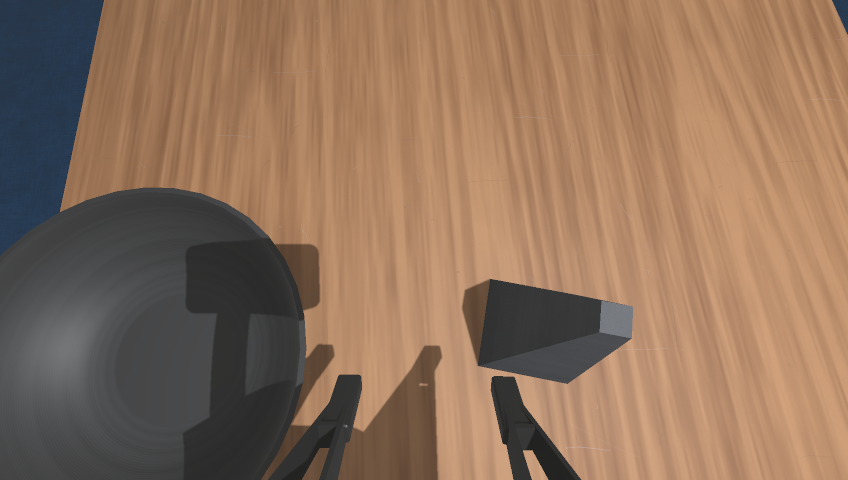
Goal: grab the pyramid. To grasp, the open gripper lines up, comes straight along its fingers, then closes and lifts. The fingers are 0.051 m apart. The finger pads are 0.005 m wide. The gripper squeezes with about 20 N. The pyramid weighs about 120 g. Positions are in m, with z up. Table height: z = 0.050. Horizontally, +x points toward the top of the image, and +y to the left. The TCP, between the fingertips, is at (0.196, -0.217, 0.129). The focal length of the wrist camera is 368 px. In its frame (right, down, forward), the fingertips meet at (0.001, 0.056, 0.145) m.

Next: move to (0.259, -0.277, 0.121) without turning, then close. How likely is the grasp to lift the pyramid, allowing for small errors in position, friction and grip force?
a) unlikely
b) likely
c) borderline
c

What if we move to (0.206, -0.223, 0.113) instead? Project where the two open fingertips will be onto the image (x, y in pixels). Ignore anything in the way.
(382, 354) and (496, 355)

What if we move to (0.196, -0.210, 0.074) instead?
(365, 370) and (459, 371)

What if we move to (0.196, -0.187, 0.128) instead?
(287, 381) and (415, 383)

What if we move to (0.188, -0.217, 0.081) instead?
(377, 388) and (475, 390)
